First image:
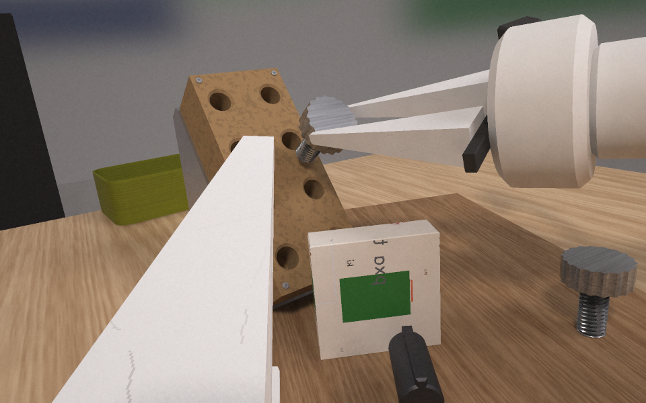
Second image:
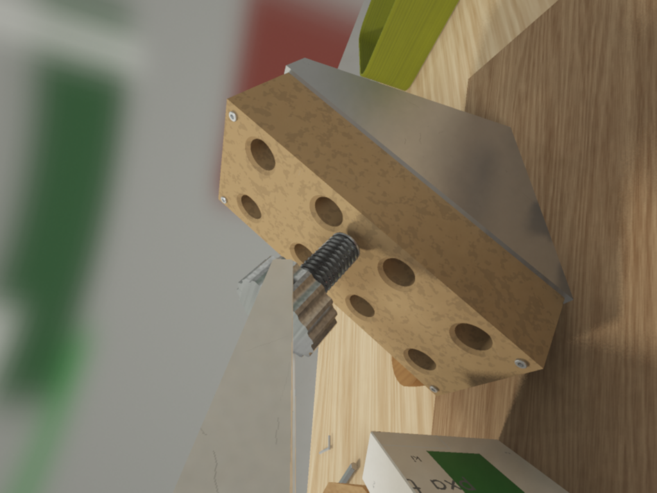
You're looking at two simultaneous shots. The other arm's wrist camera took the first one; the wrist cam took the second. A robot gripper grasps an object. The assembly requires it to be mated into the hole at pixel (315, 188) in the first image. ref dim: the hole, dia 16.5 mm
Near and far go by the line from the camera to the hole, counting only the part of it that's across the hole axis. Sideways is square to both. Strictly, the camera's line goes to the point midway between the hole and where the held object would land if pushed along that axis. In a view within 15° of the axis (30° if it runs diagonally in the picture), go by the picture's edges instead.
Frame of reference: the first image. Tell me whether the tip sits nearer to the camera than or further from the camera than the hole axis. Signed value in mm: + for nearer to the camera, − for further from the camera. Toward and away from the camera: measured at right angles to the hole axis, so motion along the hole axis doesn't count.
-12.9
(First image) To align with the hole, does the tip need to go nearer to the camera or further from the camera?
Nearer
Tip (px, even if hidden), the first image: [304, 154]
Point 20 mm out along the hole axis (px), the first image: [326, 176]
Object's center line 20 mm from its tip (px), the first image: [315, 141]
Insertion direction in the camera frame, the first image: [-0.42, 0.41, 0.81]
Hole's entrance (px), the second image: [396, 275]
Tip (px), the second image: [346, 245]
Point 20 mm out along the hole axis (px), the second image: [374, 304]
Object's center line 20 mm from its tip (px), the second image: [319, 272]
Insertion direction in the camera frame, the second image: [0.59, -0.57, 0.57]
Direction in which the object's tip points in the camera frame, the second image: [0.59, -0.57, 0.57]
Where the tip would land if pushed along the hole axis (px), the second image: [354, 237]
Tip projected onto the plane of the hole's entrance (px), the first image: [301, 158]
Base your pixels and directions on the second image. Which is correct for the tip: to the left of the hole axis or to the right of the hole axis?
Left
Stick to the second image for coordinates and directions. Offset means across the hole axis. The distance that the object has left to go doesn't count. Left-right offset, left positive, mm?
25.8 mm
